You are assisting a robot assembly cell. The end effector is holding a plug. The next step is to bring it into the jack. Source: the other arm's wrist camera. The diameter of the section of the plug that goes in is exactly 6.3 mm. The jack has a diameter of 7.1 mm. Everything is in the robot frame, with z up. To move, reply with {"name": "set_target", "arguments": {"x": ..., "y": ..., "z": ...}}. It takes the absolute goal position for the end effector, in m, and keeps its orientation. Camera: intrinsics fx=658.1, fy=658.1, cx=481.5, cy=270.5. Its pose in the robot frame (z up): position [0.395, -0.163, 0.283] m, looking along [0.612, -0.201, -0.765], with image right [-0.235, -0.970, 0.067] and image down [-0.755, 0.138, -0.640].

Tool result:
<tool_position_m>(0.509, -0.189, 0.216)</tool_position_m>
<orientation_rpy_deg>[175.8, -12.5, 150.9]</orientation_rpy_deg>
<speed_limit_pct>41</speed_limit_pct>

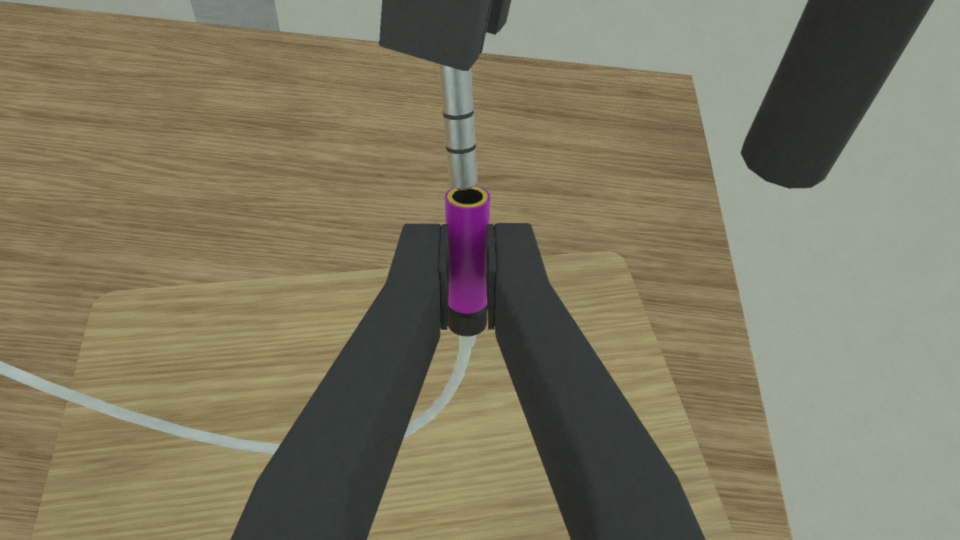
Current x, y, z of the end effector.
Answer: (0.509, -0.189, 0.216)
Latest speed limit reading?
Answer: 41%
